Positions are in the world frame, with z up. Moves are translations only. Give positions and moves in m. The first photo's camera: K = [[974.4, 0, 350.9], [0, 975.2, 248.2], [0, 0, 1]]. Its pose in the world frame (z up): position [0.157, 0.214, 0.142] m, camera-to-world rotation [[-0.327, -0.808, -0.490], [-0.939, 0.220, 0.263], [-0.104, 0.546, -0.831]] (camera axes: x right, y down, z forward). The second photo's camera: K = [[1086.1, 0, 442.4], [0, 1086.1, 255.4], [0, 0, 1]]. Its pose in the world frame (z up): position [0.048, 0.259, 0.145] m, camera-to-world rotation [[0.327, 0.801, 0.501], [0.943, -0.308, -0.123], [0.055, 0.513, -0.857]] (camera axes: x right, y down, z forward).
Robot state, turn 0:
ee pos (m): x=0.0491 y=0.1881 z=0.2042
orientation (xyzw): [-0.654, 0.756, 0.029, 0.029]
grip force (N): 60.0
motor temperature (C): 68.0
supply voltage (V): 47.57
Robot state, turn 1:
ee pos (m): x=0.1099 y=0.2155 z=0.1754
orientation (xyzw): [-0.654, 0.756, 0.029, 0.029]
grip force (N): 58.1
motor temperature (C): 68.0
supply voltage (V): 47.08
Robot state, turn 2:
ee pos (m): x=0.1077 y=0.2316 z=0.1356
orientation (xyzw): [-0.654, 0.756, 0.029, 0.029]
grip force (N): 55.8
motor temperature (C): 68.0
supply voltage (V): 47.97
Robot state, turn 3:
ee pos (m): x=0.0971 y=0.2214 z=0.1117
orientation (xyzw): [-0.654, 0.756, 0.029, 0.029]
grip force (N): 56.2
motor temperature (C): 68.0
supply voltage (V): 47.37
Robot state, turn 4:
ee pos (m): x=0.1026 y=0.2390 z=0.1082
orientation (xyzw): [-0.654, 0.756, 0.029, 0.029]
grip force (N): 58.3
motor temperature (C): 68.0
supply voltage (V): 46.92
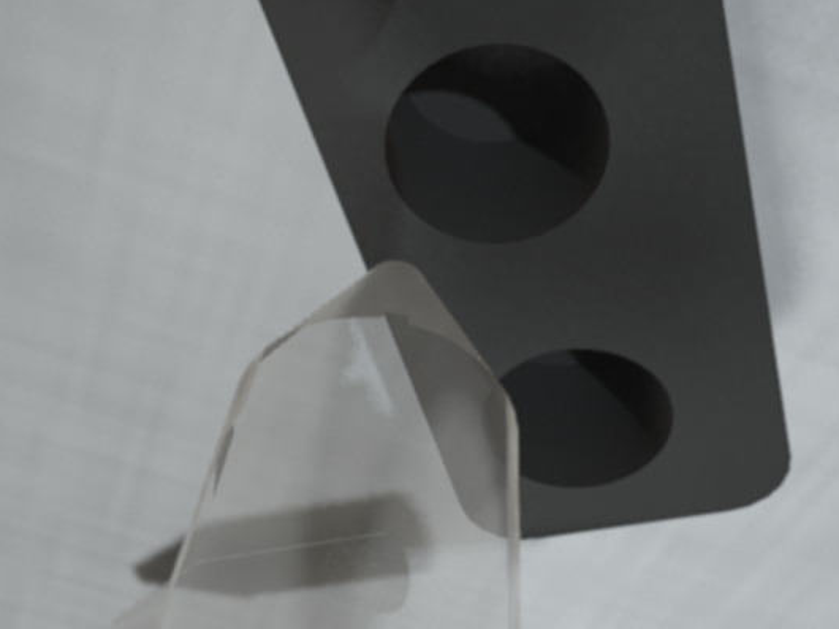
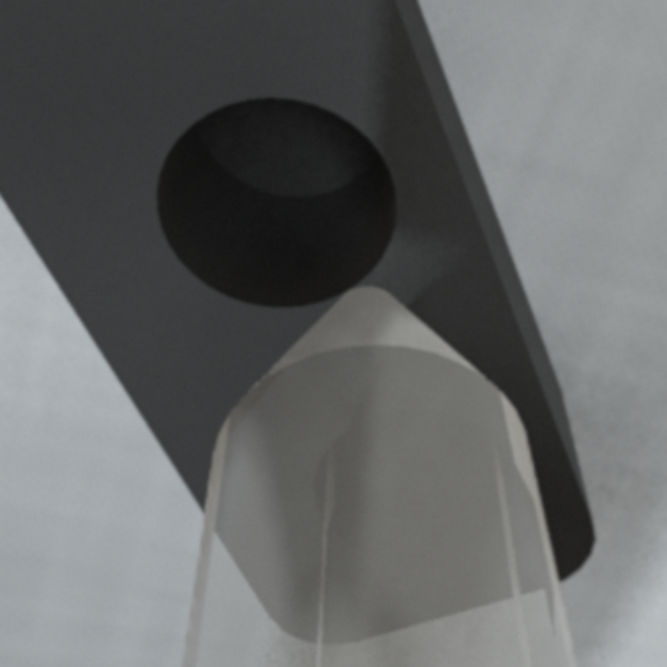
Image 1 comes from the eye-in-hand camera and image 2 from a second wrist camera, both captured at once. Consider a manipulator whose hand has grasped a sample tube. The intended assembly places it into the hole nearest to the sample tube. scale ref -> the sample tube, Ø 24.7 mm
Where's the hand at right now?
x=0.1026 y=0.2390 z=0.1082
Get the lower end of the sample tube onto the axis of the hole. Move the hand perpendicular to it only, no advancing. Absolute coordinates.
x=0.1016 y=0.2281 z=0.1082
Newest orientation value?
[-0.654, 0.756, 0.029, 0.029]
